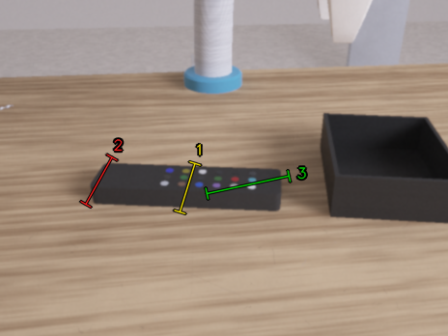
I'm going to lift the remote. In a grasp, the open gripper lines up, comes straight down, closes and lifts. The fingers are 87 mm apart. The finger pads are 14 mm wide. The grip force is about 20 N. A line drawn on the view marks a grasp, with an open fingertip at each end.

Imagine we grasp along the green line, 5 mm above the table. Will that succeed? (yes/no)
no
